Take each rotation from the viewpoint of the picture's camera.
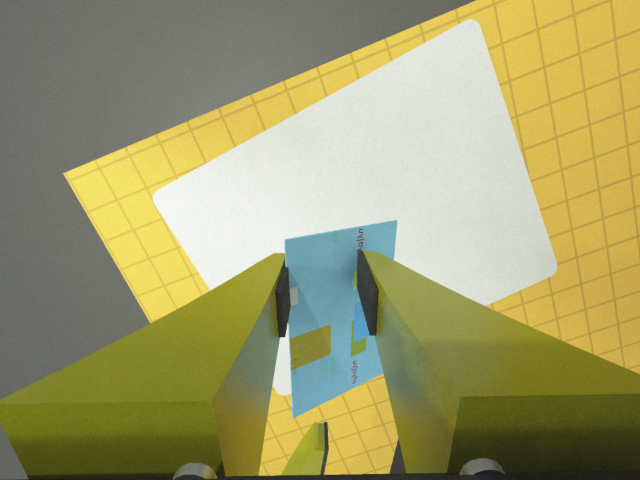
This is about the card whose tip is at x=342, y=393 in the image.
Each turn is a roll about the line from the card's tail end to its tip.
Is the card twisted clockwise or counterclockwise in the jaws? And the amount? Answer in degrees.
30° counterclockwise
